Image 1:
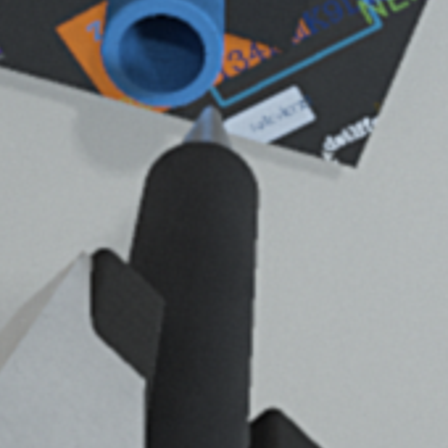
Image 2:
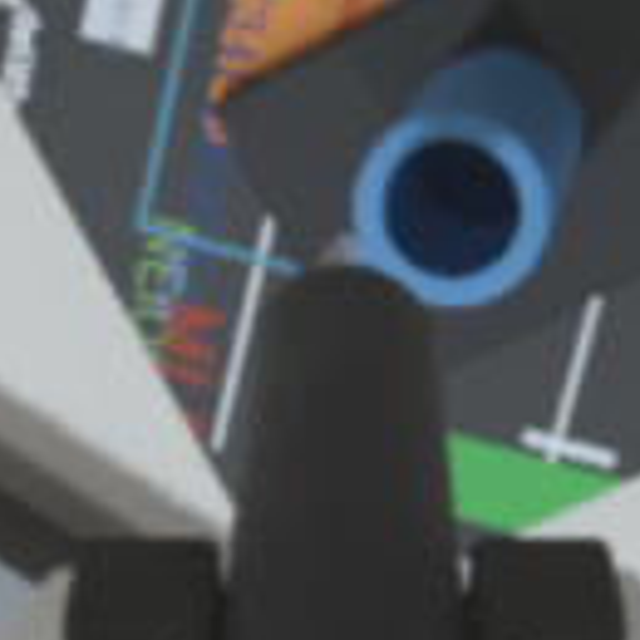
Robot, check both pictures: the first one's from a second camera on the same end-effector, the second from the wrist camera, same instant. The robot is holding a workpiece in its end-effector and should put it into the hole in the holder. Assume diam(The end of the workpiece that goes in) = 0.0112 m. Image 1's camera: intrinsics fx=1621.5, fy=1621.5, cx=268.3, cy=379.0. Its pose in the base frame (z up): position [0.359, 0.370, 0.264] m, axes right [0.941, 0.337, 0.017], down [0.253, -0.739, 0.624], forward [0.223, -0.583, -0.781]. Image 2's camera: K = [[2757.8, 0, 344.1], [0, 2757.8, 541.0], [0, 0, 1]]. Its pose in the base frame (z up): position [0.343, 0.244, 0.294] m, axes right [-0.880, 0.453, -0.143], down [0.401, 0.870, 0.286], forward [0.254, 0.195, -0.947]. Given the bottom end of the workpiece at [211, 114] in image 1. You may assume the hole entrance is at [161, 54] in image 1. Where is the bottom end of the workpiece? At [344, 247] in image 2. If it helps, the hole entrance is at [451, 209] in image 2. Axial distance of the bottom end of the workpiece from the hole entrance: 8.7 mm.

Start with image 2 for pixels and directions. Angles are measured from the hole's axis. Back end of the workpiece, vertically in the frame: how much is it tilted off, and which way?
5°, down

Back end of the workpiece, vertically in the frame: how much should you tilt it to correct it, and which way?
5°, up

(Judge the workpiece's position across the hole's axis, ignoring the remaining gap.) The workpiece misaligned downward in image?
Yes

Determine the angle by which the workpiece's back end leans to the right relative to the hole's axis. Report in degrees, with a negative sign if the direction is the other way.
8

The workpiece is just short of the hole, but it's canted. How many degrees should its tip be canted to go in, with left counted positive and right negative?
-8°
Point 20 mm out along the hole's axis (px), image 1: [156, 128]
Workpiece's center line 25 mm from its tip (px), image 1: [202, 185]
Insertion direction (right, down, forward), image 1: [-0.02, -0.62, 0.78]
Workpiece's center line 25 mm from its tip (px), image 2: [344, 341]
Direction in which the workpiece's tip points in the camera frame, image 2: [0.00, -0.38, 0.93]
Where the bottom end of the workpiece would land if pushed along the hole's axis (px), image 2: [359, 228]
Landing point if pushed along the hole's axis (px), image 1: [212, 83]

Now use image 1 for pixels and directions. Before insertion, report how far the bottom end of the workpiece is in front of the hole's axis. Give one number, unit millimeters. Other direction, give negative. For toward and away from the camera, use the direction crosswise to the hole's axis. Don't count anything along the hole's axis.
-4

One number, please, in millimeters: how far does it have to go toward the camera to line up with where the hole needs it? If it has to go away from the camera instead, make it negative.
+4 mm
